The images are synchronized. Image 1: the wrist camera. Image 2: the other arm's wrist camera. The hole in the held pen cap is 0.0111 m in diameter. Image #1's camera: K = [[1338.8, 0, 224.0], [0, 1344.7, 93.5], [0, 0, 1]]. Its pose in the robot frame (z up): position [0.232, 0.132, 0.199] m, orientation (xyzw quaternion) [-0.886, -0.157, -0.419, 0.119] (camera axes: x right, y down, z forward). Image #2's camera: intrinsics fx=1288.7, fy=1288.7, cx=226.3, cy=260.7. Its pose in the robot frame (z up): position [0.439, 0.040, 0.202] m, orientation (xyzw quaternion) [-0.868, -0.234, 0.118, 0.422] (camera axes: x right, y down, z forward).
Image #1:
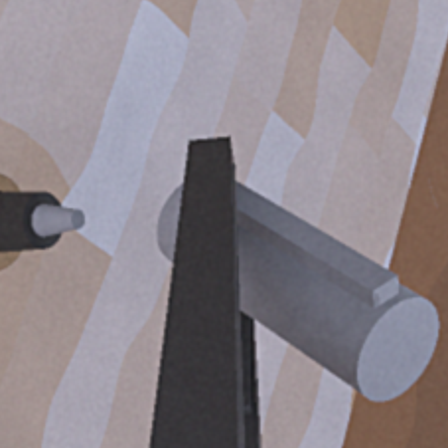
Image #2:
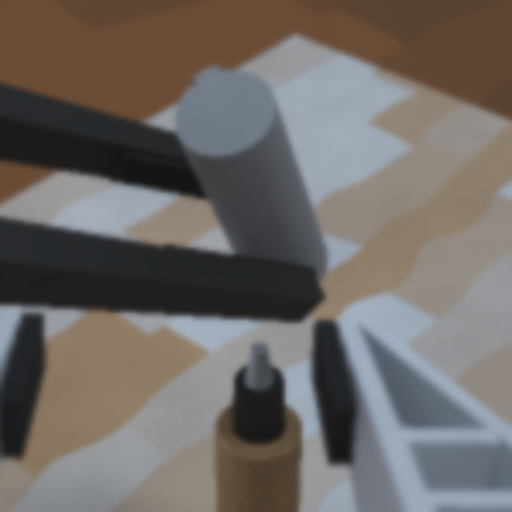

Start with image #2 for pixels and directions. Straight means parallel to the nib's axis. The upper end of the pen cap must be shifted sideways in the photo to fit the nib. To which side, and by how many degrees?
Right, 12.4°

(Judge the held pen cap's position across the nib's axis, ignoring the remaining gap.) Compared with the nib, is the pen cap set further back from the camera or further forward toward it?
Further forward

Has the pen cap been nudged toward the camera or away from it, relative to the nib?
Toward it

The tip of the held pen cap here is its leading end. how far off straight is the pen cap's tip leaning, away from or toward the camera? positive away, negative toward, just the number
+22.5°

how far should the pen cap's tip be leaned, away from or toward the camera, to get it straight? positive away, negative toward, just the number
-22.5°

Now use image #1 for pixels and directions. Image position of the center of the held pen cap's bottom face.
[194, 218]

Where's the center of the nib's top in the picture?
[78, 219]

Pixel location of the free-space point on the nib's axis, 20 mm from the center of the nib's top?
[183, 216]

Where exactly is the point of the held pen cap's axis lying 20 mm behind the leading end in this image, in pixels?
[288, 279]

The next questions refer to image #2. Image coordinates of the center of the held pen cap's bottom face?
[285, 262]

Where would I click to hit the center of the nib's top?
[259, 348]

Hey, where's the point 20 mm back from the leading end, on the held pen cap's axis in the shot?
[257, 194]

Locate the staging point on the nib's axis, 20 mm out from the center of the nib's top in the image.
[260, 251]

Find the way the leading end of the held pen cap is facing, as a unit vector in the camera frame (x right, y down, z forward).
[0.24, 0.49, 0.84]

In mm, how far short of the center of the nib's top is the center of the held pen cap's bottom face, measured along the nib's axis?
19 mm

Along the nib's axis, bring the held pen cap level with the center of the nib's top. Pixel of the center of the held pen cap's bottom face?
[283, 352]

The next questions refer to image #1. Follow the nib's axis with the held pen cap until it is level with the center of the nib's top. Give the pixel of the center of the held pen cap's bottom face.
[97, 221]
